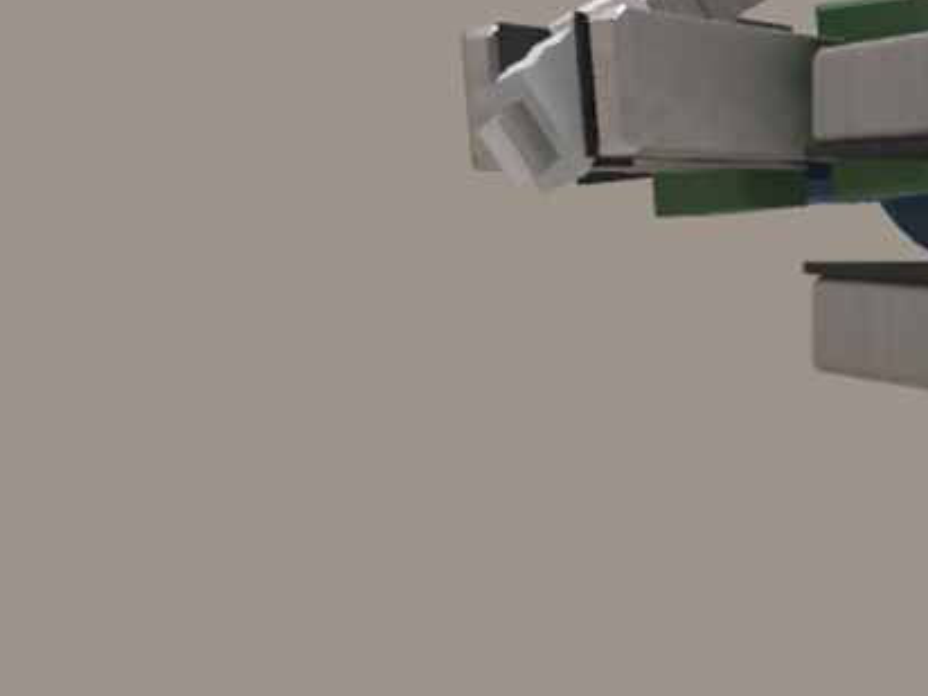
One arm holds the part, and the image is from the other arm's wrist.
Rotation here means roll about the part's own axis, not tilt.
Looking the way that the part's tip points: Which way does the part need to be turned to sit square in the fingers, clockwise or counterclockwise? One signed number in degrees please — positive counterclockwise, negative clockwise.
18
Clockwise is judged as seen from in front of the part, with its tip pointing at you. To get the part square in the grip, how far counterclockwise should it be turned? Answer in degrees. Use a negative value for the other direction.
-18
